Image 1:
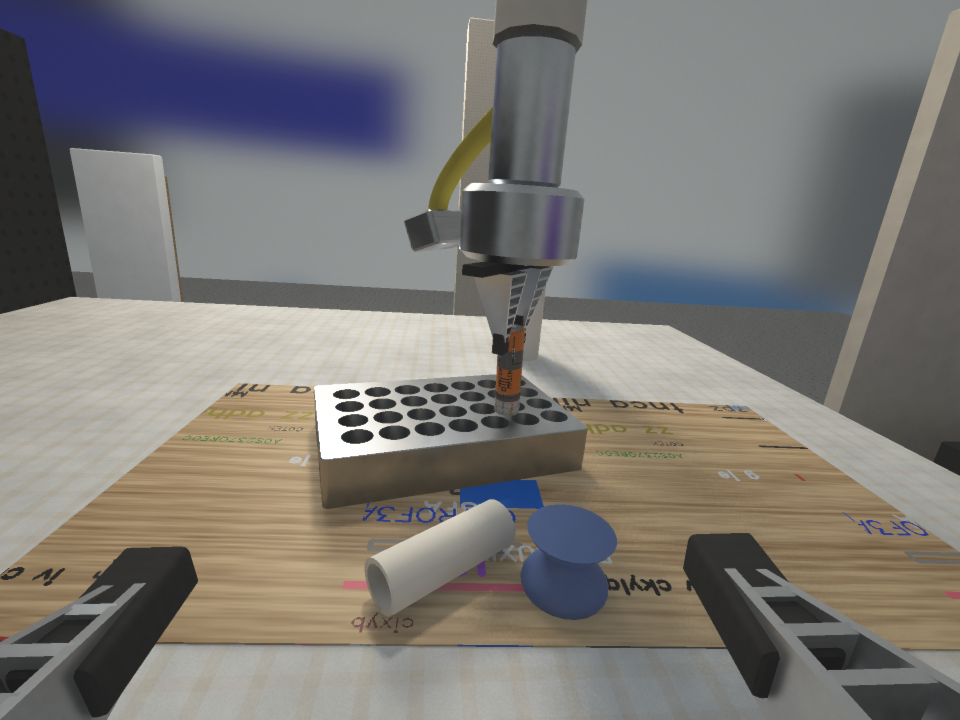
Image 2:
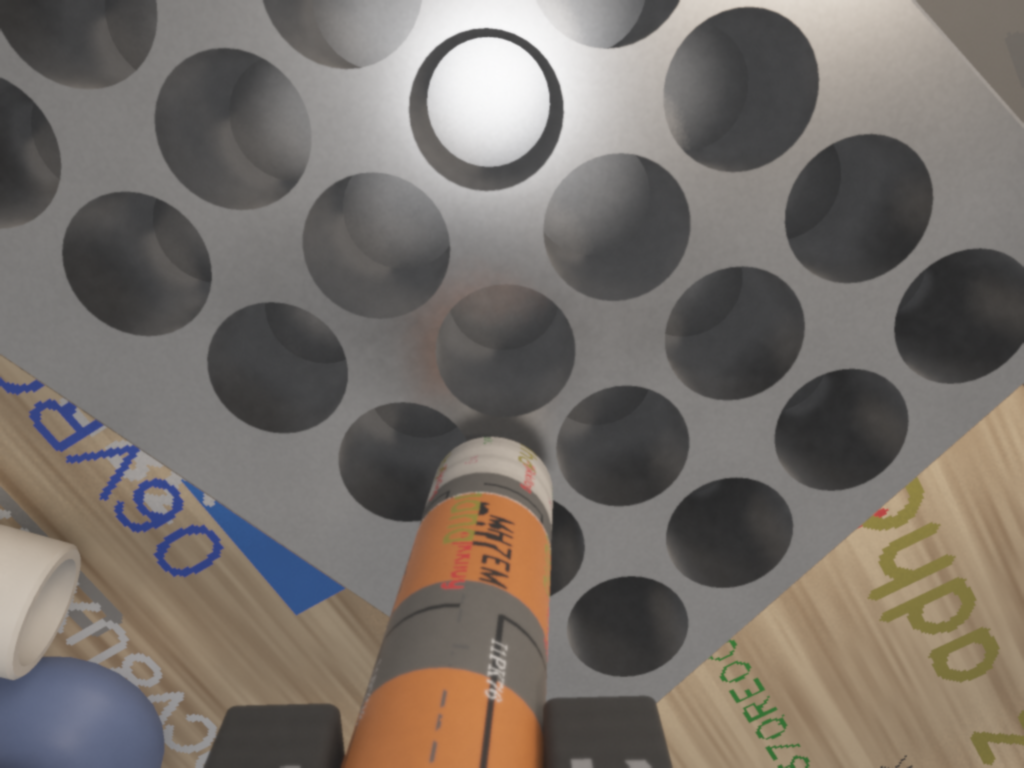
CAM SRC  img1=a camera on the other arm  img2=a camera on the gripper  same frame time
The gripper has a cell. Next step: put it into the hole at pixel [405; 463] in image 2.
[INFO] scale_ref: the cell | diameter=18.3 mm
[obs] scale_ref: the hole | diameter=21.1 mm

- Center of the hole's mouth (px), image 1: (495, 422)
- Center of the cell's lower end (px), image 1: (506, 410)
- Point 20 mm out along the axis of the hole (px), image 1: (497, 396)
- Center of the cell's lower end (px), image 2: (493, 490)
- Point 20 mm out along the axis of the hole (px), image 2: (390, 530)
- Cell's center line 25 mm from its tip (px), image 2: (476, 586)
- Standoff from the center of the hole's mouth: 5 mm
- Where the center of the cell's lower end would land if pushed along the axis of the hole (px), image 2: (493, 475)
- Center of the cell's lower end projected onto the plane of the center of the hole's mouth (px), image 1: (506, 416)
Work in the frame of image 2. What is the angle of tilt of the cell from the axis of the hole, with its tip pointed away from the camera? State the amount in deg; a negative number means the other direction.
-1
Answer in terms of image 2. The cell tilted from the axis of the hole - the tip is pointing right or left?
Right
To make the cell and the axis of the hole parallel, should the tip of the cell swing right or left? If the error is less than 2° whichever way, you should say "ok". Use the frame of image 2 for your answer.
Left
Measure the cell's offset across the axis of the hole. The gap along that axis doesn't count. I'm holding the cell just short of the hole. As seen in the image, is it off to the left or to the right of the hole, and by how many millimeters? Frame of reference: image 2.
To the right, 14 mm
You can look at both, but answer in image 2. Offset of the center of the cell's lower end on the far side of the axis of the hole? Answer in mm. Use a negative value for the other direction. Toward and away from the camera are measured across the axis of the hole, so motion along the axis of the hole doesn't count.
0
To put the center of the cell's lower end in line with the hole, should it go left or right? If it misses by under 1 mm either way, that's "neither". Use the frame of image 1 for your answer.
Left
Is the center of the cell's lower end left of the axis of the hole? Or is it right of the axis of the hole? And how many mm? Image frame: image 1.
8 mm right
